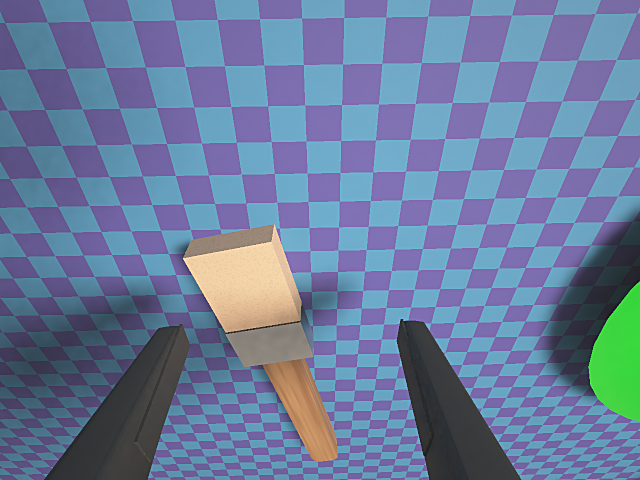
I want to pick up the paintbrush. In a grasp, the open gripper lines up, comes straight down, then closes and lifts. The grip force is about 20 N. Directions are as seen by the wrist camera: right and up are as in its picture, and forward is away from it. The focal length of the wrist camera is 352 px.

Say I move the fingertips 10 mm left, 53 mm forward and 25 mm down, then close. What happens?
It's held firmly, and lifts cleanly.
